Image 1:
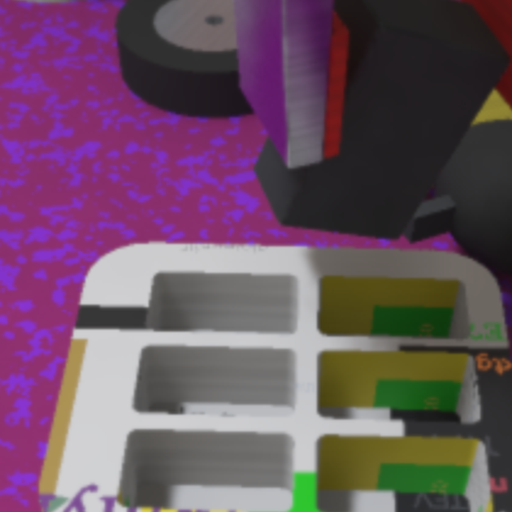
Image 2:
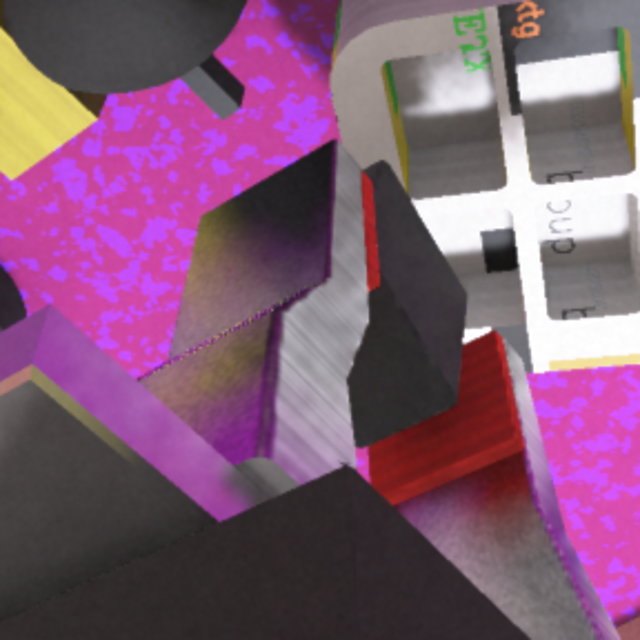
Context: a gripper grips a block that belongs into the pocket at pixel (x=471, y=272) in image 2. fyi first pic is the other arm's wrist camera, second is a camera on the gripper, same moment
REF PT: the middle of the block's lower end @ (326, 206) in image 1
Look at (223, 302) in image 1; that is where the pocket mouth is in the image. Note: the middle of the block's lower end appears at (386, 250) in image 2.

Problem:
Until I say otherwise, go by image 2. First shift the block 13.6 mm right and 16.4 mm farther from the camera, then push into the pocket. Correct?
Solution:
Not yet. Tilt the block's tail end 4 degrees right and 23 degrees farther from the camera, pivoting on its leading end. Twist it 22 degrees clockwise, as seen from its tail end. Then make that move, and guide it straight in.
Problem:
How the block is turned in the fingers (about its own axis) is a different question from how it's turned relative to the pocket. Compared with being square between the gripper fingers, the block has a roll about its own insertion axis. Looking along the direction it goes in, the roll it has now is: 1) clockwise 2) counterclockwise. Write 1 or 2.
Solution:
1
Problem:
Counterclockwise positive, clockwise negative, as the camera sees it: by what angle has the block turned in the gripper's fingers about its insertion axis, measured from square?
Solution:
-3°
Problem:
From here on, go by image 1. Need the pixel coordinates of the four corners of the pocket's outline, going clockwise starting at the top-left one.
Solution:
(154, 271), (299, 274), (297, 335), (144, 330)
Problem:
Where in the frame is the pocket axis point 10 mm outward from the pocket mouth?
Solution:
(221, 256)
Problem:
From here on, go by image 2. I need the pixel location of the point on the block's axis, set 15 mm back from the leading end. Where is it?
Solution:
(374, 284)
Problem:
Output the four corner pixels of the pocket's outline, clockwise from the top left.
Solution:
(411, 217), (511, 205), (527, 324), (435, 332)
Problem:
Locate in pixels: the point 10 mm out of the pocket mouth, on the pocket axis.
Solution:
(474, 314)
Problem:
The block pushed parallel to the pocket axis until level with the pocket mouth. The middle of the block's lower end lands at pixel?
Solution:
(387, 199)
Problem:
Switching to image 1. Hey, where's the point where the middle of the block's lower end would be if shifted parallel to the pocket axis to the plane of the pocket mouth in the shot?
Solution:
(322, 264)
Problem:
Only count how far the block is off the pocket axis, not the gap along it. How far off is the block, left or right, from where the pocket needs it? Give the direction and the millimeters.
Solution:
18.3 mm right
